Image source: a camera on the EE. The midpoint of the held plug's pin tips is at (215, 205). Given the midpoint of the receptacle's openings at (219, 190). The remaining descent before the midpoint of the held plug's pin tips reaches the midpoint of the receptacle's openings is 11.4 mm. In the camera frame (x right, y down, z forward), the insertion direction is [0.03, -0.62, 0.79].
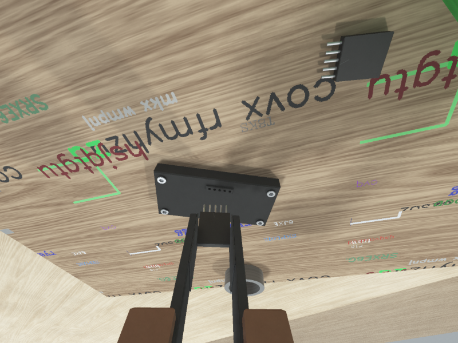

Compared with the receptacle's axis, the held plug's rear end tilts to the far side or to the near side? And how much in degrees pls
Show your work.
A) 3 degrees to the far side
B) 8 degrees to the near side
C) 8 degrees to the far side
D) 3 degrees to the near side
If it were straight, the held plug would be seen about 48° from end-on
It's seen about 56° from end-on
Its rear end leans 56 - 48 = 8° to the far side, so its tip points to the near side
=> C
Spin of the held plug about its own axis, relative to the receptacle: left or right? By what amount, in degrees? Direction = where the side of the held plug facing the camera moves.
Left, 3 degrees
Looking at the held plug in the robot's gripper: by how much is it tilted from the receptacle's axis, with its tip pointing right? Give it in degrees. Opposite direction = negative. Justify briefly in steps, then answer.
Tip at (215, 205)
20 mm back along its center line: (213, 234)
If it were straight, that would be at (212, 231)
The difference has a component of 1.8 px right
At about 1.74 px/mm, that's 1.8 / 1.74 = 1.0 mm
Its rear end leans asin(1.0 / 20) = 3° that way, so its tip points left
=> -3
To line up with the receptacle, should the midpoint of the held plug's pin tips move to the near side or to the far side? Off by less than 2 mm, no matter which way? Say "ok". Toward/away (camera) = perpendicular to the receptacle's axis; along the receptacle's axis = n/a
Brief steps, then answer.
Tip at (215, 205), receptacle at (219, 190)
Gap along the axis ≈ 11.4 mm
Pushed straight in, it lands at (217, 193)
Its miss has a component of 3.0 px to the far side
Scale that way ≈ 1.04 px/mm
Offset = 3.0 / 1.04 = 2.9 mm
=> Near side
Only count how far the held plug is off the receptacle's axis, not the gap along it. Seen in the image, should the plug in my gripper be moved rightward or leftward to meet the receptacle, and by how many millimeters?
Rightward, 1.6 mm
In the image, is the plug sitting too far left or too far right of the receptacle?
Left
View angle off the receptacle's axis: 44 degrees
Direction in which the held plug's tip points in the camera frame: [0.00, -0.72, 0.69]
